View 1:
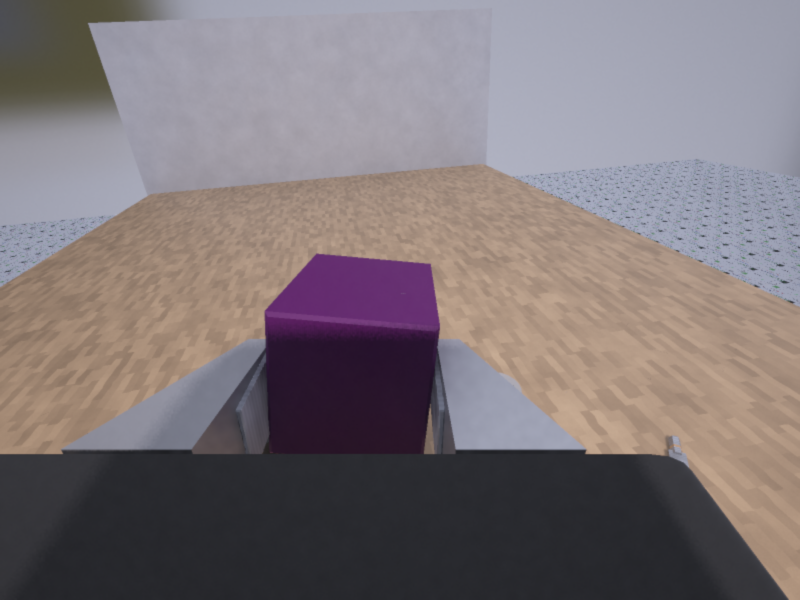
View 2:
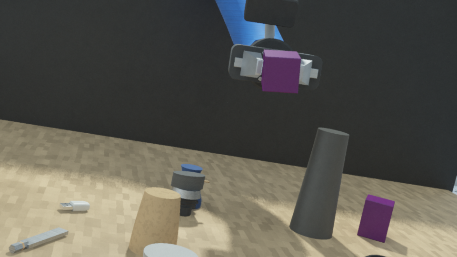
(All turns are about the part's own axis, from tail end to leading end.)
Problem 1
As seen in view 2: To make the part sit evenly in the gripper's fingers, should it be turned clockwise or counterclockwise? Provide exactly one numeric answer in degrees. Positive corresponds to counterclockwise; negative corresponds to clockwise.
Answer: -5
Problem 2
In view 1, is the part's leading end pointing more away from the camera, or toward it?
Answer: away
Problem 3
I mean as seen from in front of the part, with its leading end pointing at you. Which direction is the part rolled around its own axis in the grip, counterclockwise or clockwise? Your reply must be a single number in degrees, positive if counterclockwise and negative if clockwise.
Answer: 5
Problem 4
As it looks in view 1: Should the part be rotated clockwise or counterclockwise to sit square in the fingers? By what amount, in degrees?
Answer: counterclockwise, 5°
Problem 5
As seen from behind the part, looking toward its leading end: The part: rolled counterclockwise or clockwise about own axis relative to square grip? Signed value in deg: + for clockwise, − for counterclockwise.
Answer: 5
